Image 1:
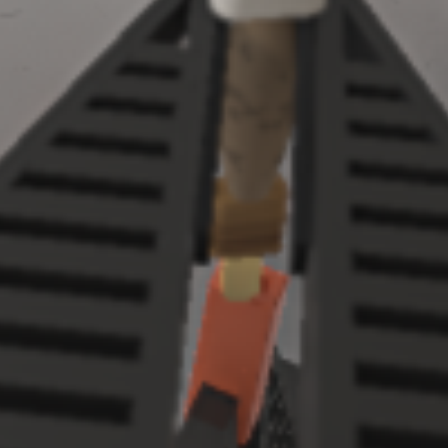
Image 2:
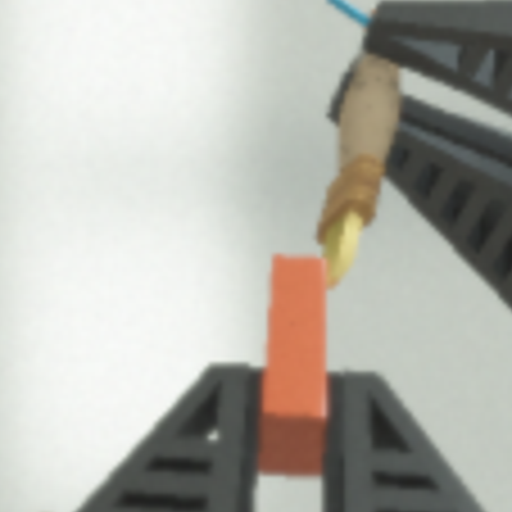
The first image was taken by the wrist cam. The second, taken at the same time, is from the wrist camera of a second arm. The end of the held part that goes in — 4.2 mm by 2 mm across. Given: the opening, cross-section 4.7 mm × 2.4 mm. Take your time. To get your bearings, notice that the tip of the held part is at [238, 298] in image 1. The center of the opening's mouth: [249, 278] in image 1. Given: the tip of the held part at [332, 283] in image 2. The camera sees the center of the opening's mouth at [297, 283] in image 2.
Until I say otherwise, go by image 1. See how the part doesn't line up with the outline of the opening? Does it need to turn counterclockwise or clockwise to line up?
clockwise

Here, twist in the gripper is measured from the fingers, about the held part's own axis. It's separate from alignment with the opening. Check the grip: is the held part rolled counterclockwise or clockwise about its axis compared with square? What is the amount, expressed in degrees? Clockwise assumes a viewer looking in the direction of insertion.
Can't tell exactly from this view: probably between 4° counterclockwise and 33° counterclockwise. I'd look again from closer, or from another side.

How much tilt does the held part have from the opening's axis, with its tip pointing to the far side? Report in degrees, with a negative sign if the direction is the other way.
8

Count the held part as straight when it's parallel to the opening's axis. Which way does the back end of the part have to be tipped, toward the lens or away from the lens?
Away from the lens

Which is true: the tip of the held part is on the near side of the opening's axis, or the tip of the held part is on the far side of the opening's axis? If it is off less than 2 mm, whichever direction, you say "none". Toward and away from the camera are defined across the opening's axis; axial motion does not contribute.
Near side
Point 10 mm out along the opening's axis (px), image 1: [262, 216]
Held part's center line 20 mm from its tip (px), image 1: [249, 185]
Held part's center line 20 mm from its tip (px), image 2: [356, 175]
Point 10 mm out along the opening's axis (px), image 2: [299, 228]
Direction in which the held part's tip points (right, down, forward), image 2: [-0.21, 0.55, -0.81]
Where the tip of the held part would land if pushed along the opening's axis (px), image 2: [332, 285]
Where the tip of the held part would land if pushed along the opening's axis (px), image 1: [237, 300]

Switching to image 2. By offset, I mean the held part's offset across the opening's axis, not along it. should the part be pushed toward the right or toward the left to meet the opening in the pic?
toward the left
